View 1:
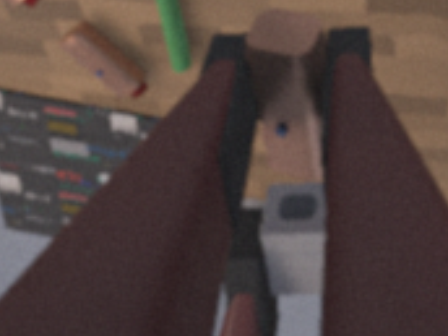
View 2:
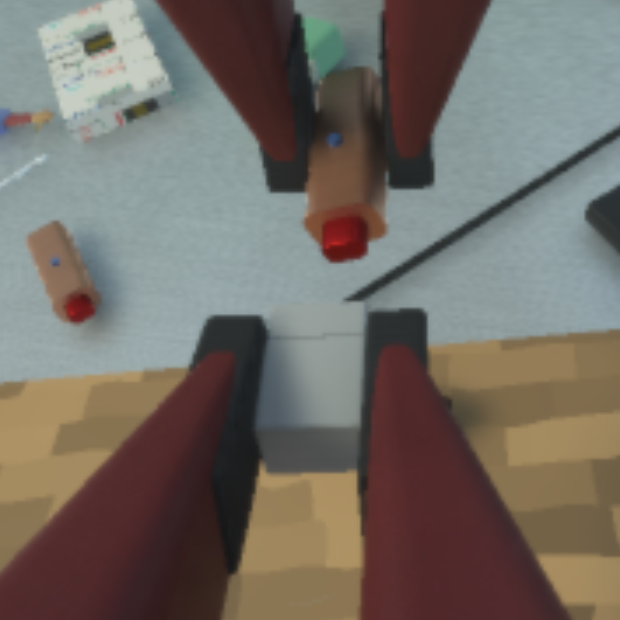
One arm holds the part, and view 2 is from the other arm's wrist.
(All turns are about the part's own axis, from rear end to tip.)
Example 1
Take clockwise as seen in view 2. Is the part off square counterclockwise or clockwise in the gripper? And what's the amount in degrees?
Counterclockwise, 18°
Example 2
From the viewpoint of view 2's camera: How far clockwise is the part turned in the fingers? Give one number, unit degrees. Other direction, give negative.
-18
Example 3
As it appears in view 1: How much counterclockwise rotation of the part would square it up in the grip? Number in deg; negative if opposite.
18
